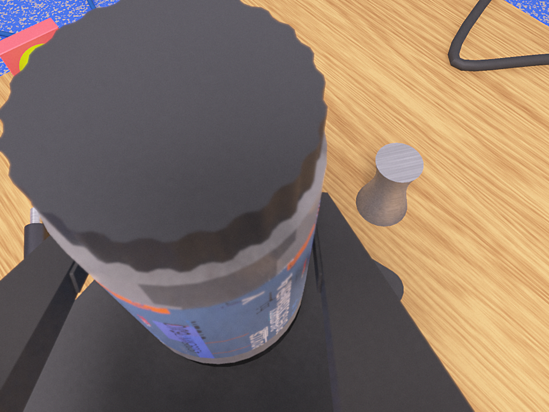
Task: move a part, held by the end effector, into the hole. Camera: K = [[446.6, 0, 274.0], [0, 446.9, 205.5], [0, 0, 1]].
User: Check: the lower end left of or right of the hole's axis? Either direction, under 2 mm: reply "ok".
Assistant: ok
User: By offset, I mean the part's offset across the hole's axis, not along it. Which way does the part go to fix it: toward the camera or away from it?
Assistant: Away from the camera, 1.6 mm.
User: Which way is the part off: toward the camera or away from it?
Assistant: Toward the camera, 1.6 mm.
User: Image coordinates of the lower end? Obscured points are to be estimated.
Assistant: x=222, y=279
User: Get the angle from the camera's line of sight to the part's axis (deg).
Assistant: 20
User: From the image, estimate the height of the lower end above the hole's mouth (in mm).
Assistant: 11.7
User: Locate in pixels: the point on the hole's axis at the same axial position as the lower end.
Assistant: x=222, y=275
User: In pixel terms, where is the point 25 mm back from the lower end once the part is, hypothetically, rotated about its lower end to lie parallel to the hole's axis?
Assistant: x=214, y=252
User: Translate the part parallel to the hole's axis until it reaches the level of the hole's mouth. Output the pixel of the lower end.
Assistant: x=225, y=290
